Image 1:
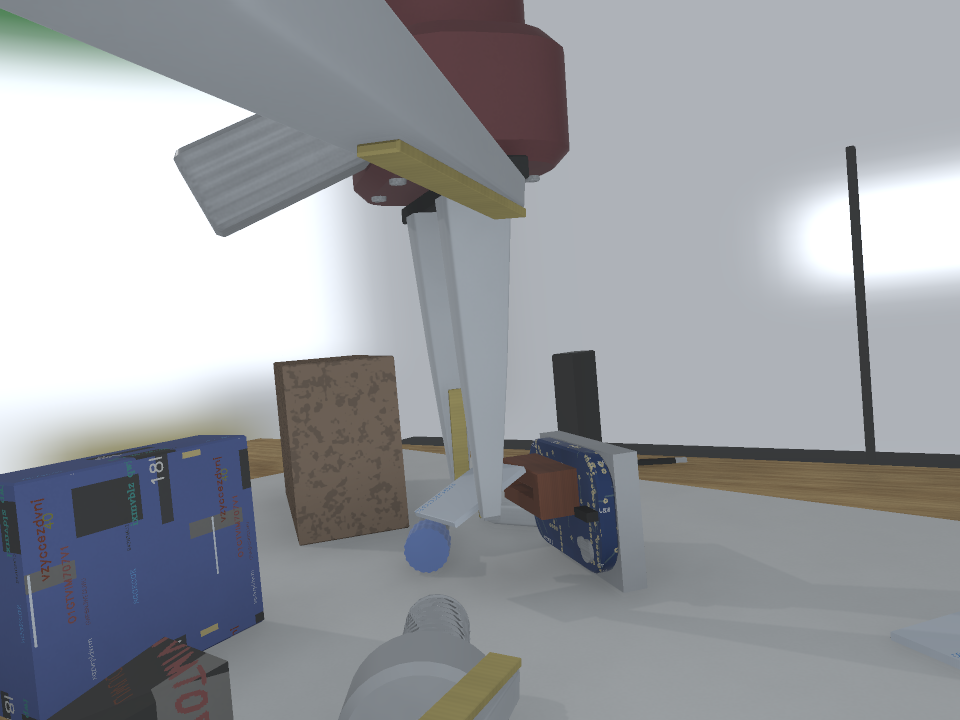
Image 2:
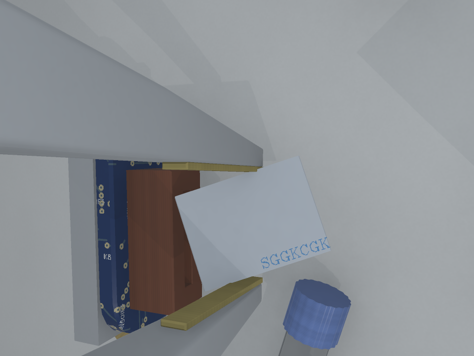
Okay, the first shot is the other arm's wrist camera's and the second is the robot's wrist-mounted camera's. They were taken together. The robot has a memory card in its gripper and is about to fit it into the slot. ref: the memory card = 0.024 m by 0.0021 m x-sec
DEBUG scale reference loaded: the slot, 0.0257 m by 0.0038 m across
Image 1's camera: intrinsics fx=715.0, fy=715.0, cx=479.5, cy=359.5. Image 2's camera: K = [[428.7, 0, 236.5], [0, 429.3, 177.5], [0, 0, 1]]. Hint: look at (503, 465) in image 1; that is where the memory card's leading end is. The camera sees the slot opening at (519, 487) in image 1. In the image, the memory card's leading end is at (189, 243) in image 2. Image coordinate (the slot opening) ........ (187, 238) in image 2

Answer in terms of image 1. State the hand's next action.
Swing the memory card's tail end 26° toward the top of the picture and 14° to the far side, pivoting on its leading end. Turn it 3° counterclockwise, as seen from its tail end. Shift the memory card 8 mm toward the bottom of the picture and 2 mm to the far side. Then slide it straight in.
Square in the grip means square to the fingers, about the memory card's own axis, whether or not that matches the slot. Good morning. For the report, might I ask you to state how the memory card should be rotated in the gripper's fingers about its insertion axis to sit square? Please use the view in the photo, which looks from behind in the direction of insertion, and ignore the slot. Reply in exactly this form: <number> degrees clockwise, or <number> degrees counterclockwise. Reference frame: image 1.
4 degrees counterclockwise
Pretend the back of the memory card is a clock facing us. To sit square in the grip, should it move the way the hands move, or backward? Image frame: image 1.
It should move backward, 4°.
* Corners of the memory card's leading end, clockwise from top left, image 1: (481, 460), (524, 466), (526, 471), (484, 465)
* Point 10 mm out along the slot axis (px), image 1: (492, 491)
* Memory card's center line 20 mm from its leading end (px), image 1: (461, 498)
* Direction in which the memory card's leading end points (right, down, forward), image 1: [0.71, -0.46, 0.53]
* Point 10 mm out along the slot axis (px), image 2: (221, 241)
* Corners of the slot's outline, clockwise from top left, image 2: (183, 191), (190, 189), (192, 283), (185, 287)
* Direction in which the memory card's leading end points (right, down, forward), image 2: [-0.95, 0.31, 0.03]
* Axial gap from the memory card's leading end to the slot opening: 6 mm
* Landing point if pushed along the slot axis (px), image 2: (170, 241)
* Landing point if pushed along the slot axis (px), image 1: (518, 463)
